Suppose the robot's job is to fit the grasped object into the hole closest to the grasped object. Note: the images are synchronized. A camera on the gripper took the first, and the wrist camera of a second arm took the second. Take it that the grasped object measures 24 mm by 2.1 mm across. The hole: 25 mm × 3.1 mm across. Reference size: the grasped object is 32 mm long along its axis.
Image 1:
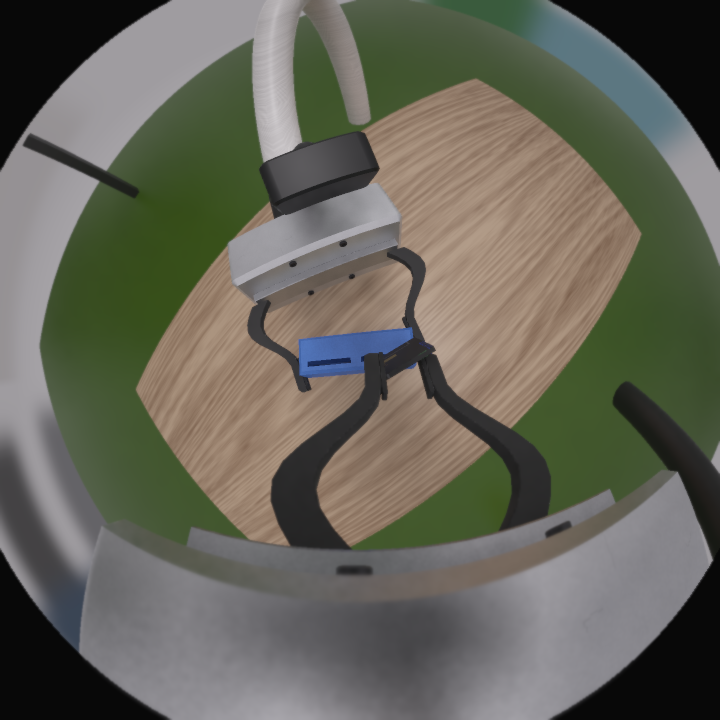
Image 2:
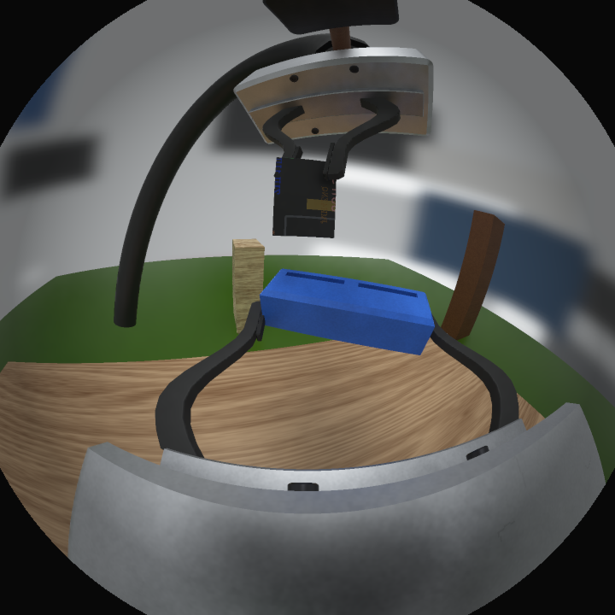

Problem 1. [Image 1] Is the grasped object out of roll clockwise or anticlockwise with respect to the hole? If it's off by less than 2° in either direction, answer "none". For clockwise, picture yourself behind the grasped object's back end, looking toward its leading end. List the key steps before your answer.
Across its leading end, its midline runs from (372, 364) to (415, 338)
Matched to the hole, that would run from (369, 353) to (418, 349)
So it's rolled about 26° anticlockwise
Answer: anticlockwise

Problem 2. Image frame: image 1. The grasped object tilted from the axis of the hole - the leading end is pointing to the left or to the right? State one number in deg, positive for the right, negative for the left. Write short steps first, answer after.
Leading end at (394, 351)
30 mm back along its center line: (405, 364)
If it were straight, that would be at (396, 334)
The difference has a component of 8.2 px to the right
At about 2.74 px/mm, that's 8.2 / 2.74 = 3.0 mm
Its back end leans asin(3.0 / 30) = 6° that way, so its leading end points to the left
Answer: -6

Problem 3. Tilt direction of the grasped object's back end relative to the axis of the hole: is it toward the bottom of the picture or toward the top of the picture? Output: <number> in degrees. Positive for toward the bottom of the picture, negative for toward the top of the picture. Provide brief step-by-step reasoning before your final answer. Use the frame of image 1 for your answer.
Leading end at (394, 351)
30 mm back along its center line: (405, 364)
If it were straight, that would be at (396, 334)
The difference has a component of 28.5 px toward the bottom of the picture
At about 2.69 px/mm, that's 28.5 / 2.69 = 10.6 mm
Its back end leans asin(10.6 / 30) = 21° that way, so its leading end points toward the top of the picture
Answer: 21

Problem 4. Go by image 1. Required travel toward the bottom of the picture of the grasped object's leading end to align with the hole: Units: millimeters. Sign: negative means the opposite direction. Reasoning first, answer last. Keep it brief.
Leading end at (394, 351), hole at (383, 356)
Gap along the axis ≈ 17.1 mm
Pushed straight in, it lands at (393, 357)
Its miss has a component of 1.2 px toward the bottom of the picture
Scale that way ≈ 1.8 px/mm
Offset = 1.2 / 1.8 = 0.7 mm
Answer: -0.7

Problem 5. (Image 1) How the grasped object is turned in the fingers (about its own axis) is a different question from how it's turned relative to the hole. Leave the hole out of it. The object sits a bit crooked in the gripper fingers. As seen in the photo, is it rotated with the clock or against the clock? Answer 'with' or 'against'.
against

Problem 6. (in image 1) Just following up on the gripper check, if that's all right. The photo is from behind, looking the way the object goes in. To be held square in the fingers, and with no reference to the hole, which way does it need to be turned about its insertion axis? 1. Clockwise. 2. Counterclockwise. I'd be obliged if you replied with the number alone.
1

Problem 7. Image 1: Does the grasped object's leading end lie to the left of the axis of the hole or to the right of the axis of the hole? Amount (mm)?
right, 5.1 mm
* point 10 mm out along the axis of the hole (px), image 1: (383, 353)
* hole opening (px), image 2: (314, 277)
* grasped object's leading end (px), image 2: (303, 236)
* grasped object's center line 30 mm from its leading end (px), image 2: (306, 164)
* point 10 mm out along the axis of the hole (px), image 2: (315, 255)
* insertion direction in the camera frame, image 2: [-0.01, 0.79, 0.61]
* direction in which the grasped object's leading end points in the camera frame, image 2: [-0.04, 0.96, 0.28]
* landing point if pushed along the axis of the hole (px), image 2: (303, 274)

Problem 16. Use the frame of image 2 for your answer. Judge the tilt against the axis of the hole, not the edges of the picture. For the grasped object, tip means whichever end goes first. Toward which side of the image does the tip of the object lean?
Left
